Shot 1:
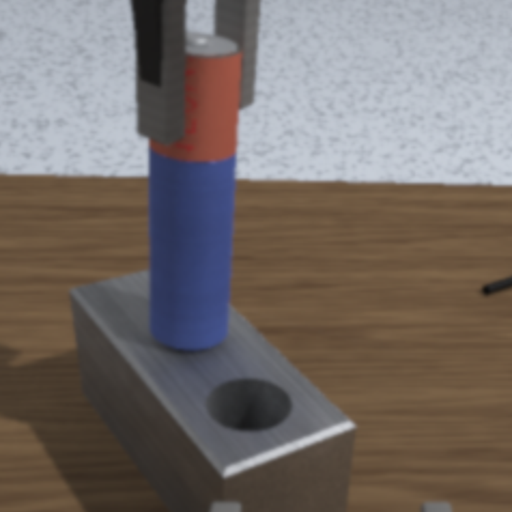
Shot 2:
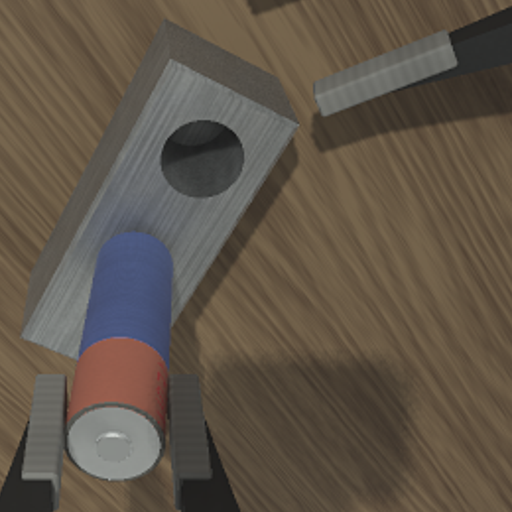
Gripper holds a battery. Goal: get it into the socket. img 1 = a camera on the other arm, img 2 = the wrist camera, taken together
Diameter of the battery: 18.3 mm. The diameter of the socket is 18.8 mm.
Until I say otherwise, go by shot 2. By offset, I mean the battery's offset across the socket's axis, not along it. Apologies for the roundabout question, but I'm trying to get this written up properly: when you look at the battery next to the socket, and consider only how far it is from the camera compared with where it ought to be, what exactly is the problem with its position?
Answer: It's too far from the camera
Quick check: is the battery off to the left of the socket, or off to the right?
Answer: It's off to the left.
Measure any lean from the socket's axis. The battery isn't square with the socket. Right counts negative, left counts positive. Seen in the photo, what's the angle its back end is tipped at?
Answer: 4°
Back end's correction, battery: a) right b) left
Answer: a
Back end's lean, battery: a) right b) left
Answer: b
